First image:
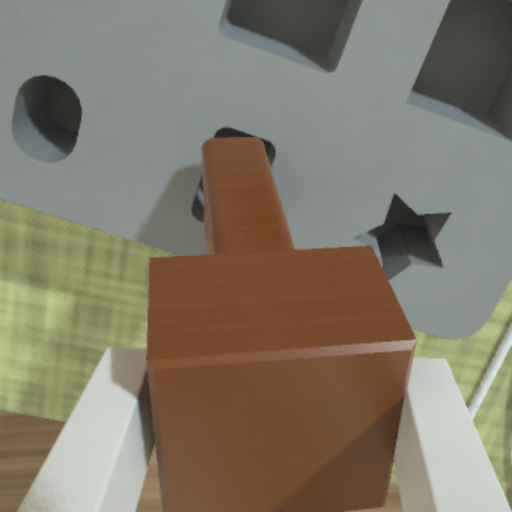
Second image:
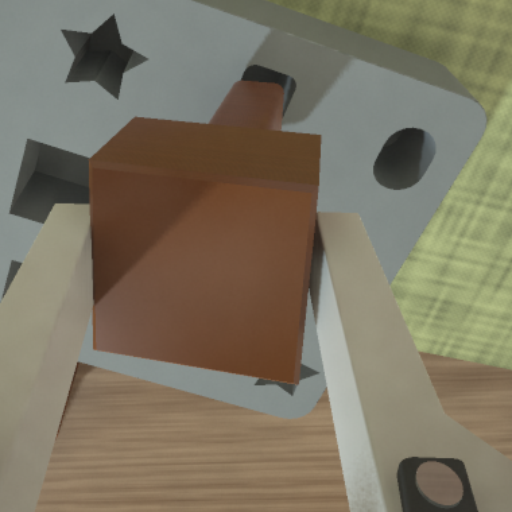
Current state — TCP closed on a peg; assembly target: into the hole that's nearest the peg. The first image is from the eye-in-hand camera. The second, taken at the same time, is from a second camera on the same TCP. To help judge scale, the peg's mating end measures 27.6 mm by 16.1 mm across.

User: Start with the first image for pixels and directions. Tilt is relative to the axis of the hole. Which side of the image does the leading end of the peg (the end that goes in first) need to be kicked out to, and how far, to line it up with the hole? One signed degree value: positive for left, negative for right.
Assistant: -11°
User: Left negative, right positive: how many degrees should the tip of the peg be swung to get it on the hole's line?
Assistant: 11°
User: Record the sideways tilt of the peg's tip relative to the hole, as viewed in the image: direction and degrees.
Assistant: Left, 11°
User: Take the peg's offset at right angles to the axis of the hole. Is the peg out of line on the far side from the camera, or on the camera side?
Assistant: On the camera side, 2 mm.
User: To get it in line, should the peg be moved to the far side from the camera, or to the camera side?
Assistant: To the far side from the camera, 2 mm.
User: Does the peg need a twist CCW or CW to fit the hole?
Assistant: It needs an 18° twist CW.
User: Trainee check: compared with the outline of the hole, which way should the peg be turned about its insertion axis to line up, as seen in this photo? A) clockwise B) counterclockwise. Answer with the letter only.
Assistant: A
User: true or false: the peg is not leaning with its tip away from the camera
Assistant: true
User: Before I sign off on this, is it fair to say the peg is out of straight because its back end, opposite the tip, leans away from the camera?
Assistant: Yes
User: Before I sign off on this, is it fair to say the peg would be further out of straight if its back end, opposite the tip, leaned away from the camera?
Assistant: Yes
